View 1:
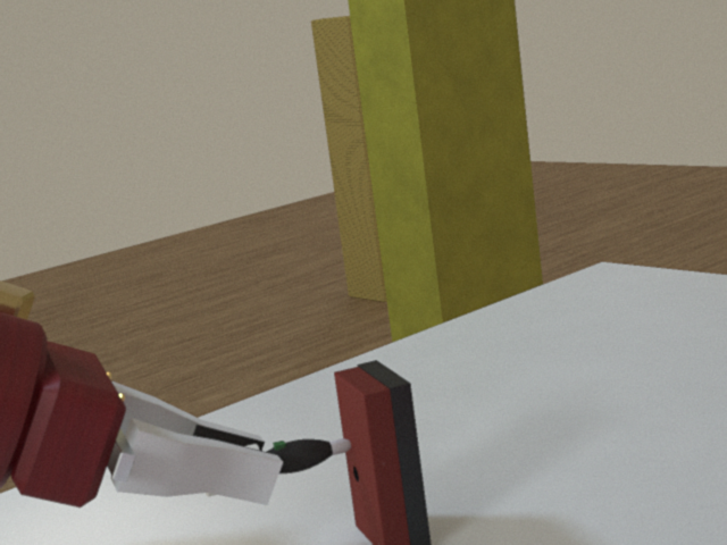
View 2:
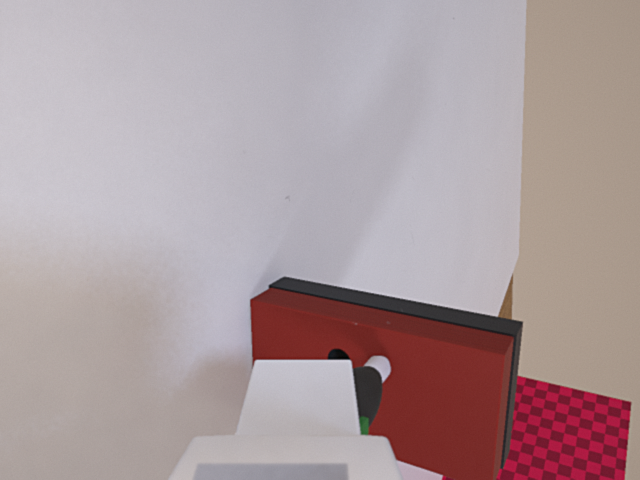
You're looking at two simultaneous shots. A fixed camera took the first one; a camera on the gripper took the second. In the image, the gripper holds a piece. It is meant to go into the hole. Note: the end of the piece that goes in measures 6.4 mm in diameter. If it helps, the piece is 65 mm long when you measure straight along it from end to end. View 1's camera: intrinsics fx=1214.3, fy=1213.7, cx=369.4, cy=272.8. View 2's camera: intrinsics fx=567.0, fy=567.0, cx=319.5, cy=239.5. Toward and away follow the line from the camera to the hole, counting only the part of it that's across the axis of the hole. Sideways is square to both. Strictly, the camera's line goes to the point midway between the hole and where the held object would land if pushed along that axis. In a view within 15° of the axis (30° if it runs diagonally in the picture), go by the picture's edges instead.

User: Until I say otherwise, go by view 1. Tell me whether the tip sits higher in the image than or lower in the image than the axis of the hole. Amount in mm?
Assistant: higher, 13.2 mm
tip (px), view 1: [349, 444]
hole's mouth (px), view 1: [355, 474]
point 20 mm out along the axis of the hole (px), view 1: [313, 485]
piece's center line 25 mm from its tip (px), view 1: [295, 456]
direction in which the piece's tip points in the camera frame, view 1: [0.94, -0.17, 0.31]
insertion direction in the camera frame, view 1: [0.93, -0.20, 0.31]
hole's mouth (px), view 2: [339, 360]
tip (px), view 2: [382, 362]
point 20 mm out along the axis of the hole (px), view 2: [303, 394]
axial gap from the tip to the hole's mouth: 0.2 mm
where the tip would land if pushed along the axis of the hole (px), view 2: [383, 362]
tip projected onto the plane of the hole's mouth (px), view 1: [349, 444]
